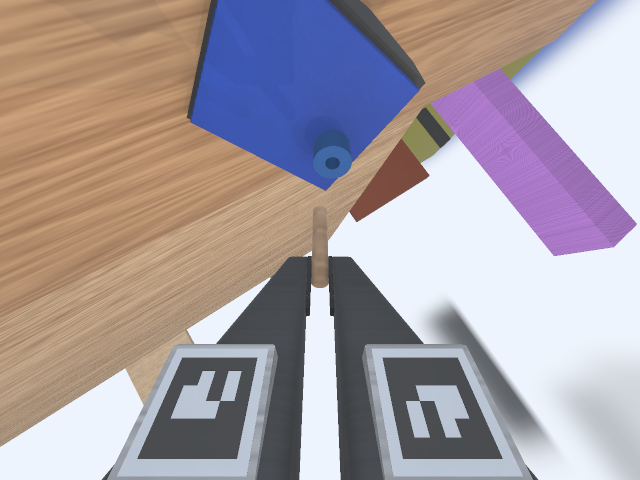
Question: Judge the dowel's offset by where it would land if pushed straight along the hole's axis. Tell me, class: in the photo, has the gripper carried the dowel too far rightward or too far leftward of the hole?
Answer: It has carried it too far leftward.
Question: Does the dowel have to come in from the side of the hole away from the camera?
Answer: Yes
